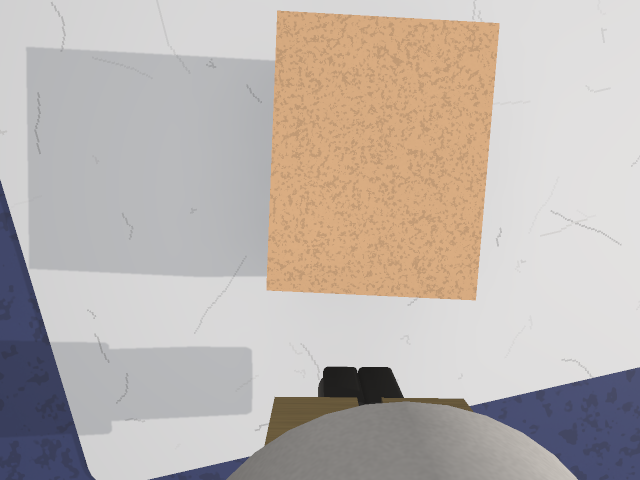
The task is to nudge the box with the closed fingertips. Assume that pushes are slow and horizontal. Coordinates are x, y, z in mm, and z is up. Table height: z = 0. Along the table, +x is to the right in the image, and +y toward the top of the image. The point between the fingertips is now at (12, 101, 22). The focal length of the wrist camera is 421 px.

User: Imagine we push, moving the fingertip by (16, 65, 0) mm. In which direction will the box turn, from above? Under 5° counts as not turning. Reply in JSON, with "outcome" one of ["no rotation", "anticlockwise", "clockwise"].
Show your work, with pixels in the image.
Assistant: The push goes from (356, 404) to (411, 201).
In the image, it goes mostly up.
The center of mass is at (370, 166).
The push's line passes right of the center of mass.
Pushing up, right of the center of mass, turns it counterclockwise.
Answer: {"outcome": "anticlockwise"}

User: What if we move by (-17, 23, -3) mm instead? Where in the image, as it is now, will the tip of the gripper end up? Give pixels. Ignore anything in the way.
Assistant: (303, 331)

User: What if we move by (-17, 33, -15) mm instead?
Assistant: (305, 291)
